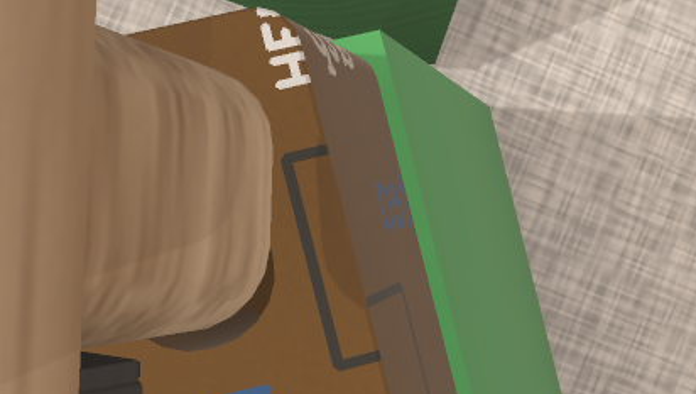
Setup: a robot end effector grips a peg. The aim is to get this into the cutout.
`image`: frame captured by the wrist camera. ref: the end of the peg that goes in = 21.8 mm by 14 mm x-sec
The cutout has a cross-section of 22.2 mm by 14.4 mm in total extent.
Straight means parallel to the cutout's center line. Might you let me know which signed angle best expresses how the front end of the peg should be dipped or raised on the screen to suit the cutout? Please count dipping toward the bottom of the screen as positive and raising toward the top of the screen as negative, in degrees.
-4.0°

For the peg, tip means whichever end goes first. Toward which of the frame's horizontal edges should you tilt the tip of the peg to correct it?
Toward the top edge

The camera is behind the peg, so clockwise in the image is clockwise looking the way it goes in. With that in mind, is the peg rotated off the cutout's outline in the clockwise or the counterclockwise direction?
It's rotated off in the clockwise direction.

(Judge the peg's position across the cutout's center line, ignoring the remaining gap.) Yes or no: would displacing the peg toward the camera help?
No

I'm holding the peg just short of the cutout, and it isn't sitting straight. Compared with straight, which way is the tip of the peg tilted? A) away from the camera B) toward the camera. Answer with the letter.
B

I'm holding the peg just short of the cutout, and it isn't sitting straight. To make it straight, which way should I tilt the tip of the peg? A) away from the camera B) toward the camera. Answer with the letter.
A

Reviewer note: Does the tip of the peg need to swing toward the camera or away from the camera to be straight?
The tip needs to swing 4.9° away from the camera.

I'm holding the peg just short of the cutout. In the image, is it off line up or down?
up
